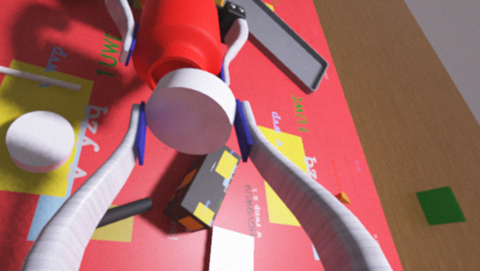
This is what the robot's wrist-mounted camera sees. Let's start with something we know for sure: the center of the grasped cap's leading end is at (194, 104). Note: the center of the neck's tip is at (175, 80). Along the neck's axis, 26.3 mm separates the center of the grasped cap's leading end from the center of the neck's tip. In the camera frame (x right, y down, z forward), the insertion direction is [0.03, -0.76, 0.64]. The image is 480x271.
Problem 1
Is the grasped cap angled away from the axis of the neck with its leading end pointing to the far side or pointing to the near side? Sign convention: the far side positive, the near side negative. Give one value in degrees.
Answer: 6.9

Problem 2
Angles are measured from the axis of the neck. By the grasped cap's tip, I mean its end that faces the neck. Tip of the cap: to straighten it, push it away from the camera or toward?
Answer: Toward

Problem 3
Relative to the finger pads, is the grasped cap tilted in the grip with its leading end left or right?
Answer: Right

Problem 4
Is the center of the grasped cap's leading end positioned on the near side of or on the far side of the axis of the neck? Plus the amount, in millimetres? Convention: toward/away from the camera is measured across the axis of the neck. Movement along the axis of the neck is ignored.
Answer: 7 mm to the near side

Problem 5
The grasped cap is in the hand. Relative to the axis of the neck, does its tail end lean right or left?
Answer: Left

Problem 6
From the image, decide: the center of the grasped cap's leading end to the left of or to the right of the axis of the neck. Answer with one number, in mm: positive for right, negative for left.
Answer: 10

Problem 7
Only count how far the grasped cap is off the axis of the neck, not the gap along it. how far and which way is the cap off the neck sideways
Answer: 10 mm right

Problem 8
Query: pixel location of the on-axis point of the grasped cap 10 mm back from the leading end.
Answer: (189, 117)

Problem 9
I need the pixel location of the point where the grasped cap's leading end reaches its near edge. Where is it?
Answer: (197, 69)

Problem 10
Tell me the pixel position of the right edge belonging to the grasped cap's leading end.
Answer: (235, 112)

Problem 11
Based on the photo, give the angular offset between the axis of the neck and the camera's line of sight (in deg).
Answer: 41.7

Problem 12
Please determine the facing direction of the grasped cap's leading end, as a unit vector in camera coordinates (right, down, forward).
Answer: [0.27, -0.65, 0.71]

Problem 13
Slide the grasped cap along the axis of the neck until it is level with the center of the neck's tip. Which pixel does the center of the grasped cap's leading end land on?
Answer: (194, 71)
